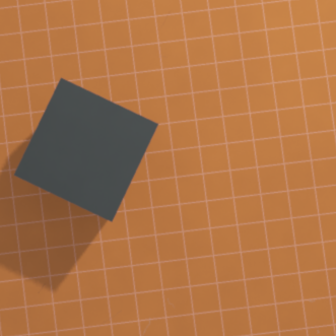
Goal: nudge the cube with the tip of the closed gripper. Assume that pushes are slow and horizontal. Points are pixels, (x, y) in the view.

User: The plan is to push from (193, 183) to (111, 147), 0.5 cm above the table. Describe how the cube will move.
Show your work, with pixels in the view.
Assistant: In the view, it goes mostly left.
The center of mass is at (88, 153).
The push's line passes above the center of mass.
Pushing left, above the center of mass, turns it counterclockwise.
Answer: It slides, and turns counterclockwise by about 30° (seen from above).
